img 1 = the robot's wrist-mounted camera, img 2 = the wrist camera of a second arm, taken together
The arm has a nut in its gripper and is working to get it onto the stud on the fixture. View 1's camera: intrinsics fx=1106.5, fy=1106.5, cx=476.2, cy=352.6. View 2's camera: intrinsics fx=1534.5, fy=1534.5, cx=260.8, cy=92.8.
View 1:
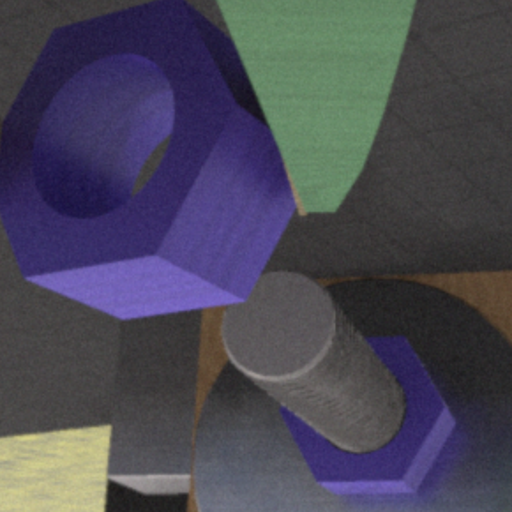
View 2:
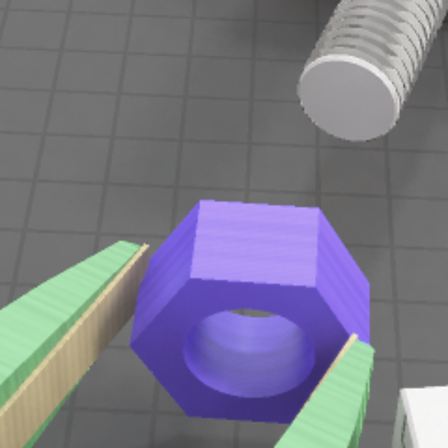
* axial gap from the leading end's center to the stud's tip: 43.1 mm
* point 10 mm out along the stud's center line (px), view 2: (330, 135)
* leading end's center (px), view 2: (255, 274)
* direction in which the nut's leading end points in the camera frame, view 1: [0.39, 0.25, 0.88]
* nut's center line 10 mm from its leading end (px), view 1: (141, 160)
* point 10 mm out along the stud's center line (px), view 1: (258, 303)
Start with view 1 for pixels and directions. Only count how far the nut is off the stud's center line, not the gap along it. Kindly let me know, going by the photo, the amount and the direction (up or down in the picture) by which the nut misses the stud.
Up, 4.0 mm
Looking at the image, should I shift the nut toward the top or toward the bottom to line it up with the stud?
Shift it toward the bottom of the image.
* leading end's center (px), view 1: (193, 191)
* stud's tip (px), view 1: (277, 323)
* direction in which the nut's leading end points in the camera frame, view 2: [0.06, -0.63, 0.77]
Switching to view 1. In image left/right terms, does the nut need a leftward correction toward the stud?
Yes
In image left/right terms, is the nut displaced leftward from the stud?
No
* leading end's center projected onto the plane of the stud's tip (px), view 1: (289, 299)
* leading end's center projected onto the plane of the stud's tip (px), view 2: (335, 115)
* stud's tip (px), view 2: (346, 101)
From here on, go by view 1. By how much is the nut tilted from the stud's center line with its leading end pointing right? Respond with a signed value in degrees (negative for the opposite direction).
16
